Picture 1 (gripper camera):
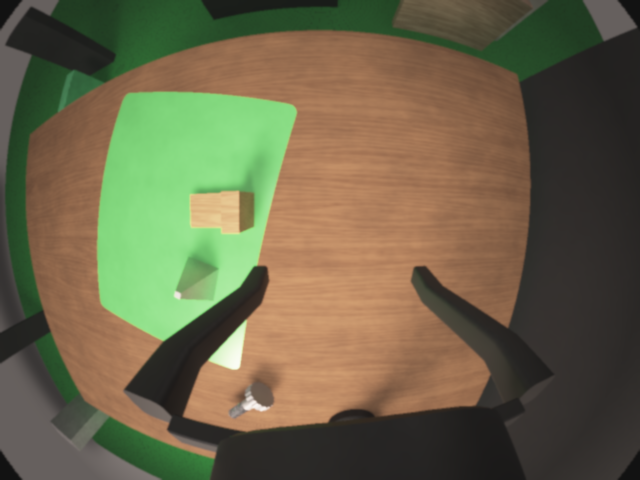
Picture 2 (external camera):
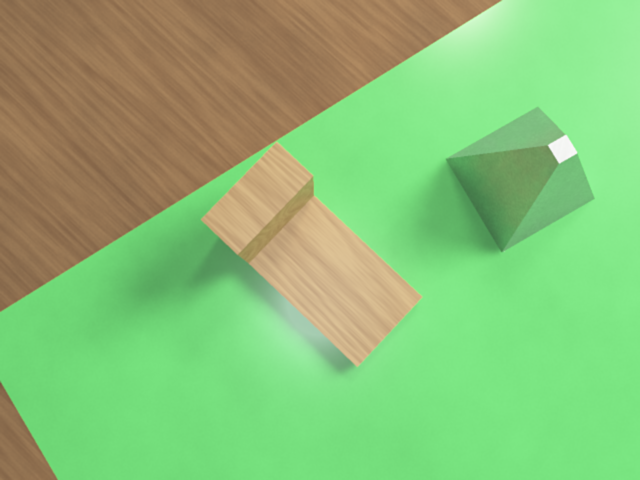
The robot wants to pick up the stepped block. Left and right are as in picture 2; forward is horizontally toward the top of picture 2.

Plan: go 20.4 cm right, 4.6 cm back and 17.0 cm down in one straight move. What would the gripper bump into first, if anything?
The steel pyramid
